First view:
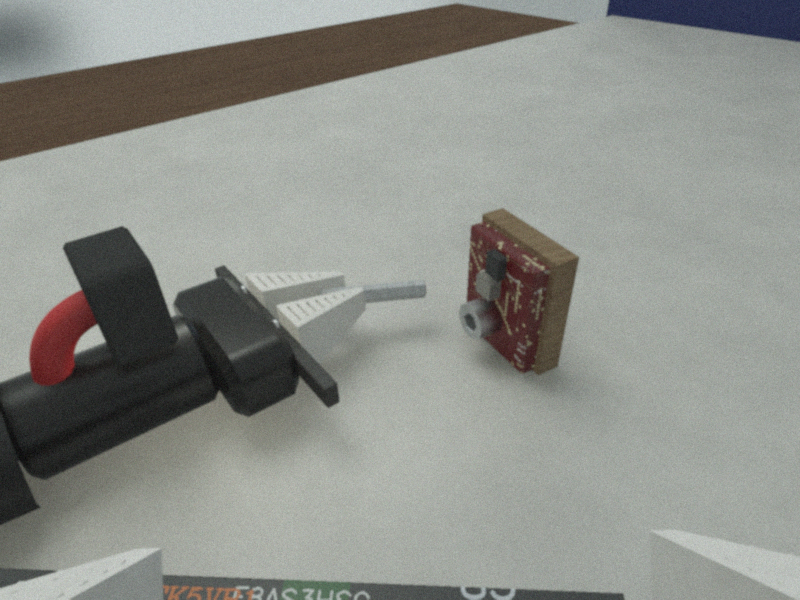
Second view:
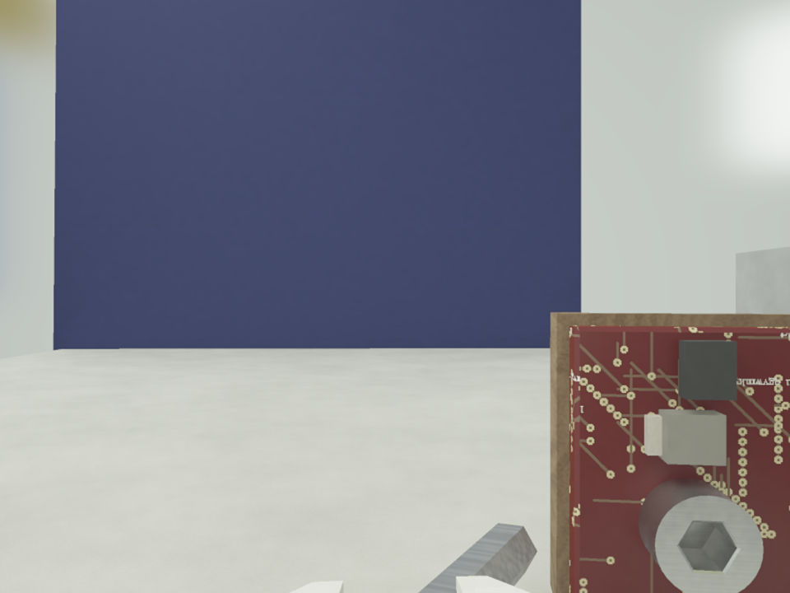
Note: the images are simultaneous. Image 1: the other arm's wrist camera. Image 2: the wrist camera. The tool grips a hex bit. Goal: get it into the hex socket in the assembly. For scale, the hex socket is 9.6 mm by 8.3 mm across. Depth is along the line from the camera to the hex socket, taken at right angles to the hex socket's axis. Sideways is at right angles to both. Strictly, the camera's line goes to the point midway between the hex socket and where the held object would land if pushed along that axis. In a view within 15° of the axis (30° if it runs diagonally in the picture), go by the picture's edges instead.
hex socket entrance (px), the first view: (469, 322)
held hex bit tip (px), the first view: (425, 288)
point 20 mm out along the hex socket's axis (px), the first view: (433, 336)
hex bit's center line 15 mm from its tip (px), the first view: (395, 291)
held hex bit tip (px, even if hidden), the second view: (512, 546)
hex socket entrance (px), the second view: (708, 547)
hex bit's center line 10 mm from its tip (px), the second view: (493, 566)
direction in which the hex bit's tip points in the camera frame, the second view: [0.46, 0.02, 0.89]
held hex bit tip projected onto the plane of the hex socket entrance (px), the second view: (511, 538)
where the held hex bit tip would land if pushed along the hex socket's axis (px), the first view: (432, 286)
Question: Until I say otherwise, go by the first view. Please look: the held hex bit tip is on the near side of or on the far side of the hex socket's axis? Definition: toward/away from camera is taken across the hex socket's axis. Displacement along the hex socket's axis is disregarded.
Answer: far side
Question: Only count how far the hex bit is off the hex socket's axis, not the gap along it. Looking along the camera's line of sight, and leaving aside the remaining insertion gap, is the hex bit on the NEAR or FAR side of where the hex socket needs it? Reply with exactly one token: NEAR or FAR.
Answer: FAR
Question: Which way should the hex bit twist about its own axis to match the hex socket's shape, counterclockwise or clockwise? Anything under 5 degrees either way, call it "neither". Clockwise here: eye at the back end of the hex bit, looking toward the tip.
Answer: neither
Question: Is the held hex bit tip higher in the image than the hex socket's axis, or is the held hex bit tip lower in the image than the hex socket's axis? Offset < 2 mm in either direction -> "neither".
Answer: higher
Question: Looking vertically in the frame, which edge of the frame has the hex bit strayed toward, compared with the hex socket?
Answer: The top edge
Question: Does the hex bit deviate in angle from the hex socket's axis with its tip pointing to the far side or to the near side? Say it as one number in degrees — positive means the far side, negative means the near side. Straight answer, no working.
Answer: -15
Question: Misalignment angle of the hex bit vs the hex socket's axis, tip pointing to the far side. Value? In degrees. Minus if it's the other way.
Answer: -15
